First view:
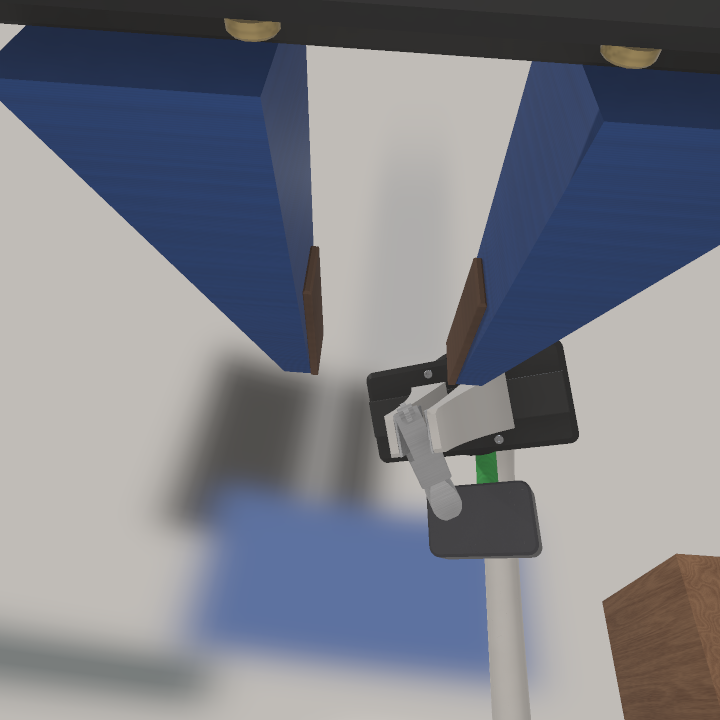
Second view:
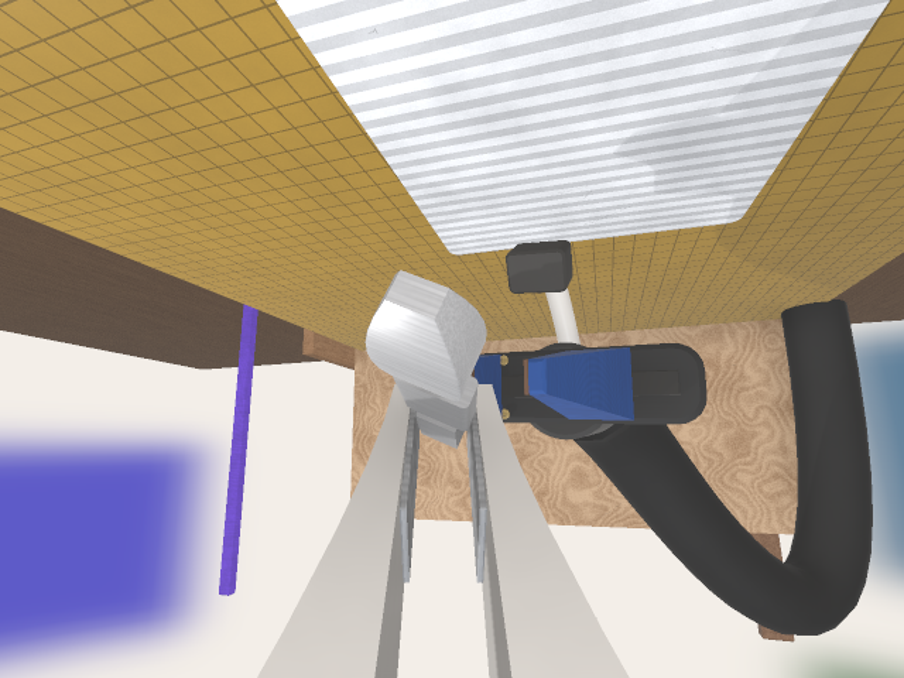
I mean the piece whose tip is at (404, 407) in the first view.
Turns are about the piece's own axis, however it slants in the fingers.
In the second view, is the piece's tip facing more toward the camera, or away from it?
Away
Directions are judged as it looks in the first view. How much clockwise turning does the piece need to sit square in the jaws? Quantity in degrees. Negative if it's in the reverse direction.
23.7
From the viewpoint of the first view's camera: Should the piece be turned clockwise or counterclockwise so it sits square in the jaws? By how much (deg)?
Clockwise, 23.7°
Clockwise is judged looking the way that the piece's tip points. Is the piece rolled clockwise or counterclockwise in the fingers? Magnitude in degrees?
Clockwise, 23.7°
